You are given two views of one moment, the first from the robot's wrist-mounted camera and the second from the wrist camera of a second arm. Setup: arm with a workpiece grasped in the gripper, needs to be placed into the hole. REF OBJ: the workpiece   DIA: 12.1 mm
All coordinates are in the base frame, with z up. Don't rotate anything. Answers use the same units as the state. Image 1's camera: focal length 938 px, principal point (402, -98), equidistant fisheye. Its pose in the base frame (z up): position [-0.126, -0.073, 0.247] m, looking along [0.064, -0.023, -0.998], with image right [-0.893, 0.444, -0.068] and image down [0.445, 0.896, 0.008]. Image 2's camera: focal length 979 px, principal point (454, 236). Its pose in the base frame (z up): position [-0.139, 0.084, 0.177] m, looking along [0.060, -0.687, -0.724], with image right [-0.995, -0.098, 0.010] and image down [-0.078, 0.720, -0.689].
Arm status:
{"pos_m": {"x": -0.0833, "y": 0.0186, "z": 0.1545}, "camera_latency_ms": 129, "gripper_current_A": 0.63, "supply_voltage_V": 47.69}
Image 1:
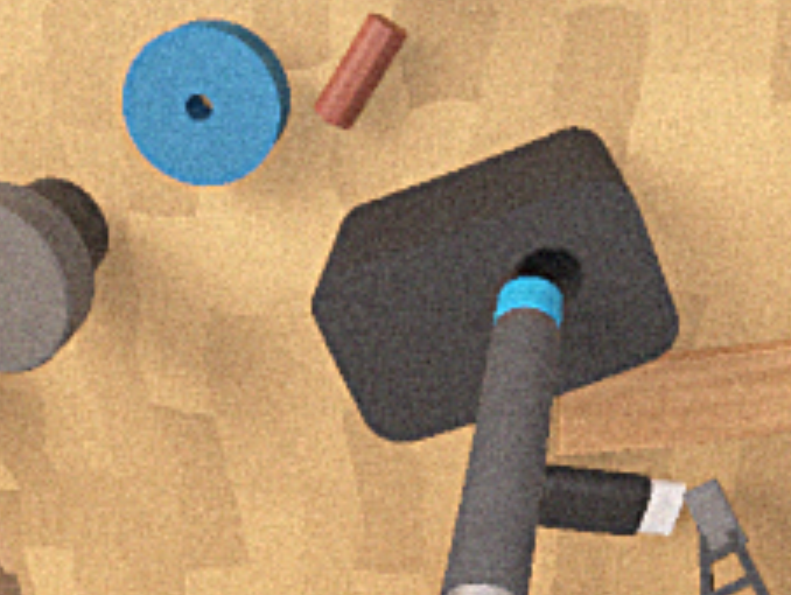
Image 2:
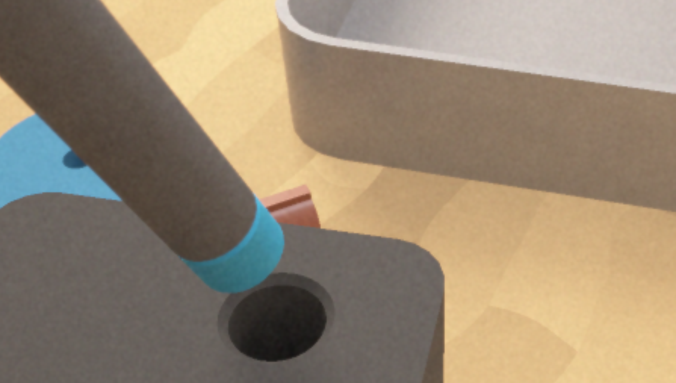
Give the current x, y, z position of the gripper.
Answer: {"x": -0.0833, "y": 0.0186, "z": 0.1545}

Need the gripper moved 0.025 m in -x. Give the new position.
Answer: {"x": -0.1083, "y": 0.0186, "z": 0.1545}

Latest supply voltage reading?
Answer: 47.69 V

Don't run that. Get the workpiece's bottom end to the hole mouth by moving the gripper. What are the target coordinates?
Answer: {"x": -0.0871, "y": 0.0212, "z": 0.1456}
